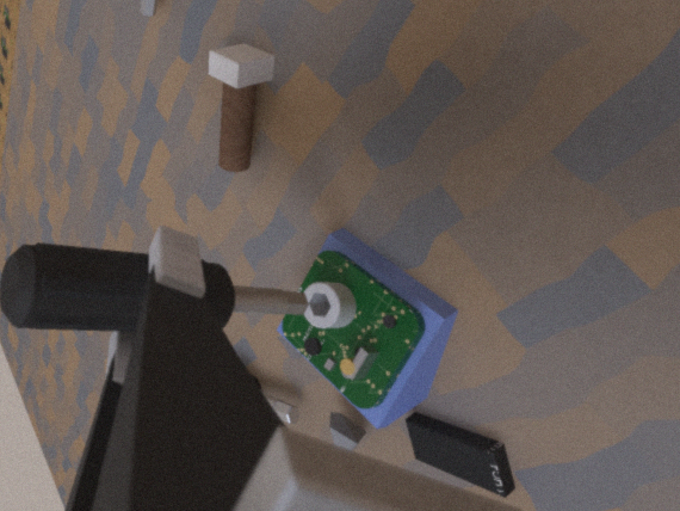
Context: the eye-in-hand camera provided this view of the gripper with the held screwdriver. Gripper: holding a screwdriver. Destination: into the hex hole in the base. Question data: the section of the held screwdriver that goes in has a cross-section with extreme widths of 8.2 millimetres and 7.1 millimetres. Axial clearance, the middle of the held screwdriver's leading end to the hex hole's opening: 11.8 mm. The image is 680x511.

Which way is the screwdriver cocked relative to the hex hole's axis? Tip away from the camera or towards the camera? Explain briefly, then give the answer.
If it were straight, the screwdriver would be seen about 35° from end-on
It's seen about 45° from end-on
Its tail end leans 45 - 35 = 10° away from the camera, so its tip points towards the camera
Answer: Towards

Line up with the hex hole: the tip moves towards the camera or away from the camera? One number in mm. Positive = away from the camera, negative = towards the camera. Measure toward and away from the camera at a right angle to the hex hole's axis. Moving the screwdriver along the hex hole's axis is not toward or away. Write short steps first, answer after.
Tip at (301, 303), hex hole at (319, 304)
Gap along the axis ≈ 11.8 mm
Pushed straight in, it lands at (320, 303)
Its miss has a component of 1.0 px towards the camera
Scale that way ≈ 2.46 px/mm
Offset = 1.0 / 2.46 = 0.4 mm
Answer: +0.4

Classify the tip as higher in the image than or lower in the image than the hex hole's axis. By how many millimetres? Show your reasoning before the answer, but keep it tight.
Tip at (301, 303), hex hole at (319, 304)
Gap along the axis ≈ 11.8 mm
Pushed straight in, it lands at (320, 303)
Its miss has a component of 1.7 px up in the image
Scale that way ≈ 2.98 px/mm
Offset = 1.7 / 2.98 = 0.6 mm
Answer: 0.6 mm higher

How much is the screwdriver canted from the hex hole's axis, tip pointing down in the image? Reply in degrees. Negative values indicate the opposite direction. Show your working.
Tip at (301, 303)
50 mm back along its center line: (179, 295)
If it were straight, that would be at (199, 302)
The difference has a component of 7.7 px up in the image
At about 3.55 px/mm, that's 7.7 / 3.55 = 2.2 mm
Its tail end leans asin(2.2 / 50) = 3° that way, so its tip points down in the image
Answer: +3

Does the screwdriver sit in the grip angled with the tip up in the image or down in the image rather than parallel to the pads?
Up

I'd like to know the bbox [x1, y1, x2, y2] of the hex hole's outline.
[309, 292, 330, 317]

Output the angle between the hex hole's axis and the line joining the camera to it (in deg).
33

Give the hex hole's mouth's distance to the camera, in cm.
23.5 cm

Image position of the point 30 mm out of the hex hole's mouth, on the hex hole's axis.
(267, 304)

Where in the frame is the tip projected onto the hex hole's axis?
(300, 304)
